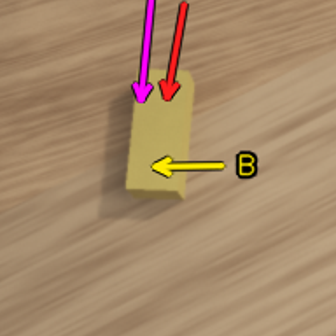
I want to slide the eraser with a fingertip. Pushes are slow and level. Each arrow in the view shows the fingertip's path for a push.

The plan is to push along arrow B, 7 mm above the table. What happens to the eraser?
It slides, and turns clockwise by about 30° (seen from above).
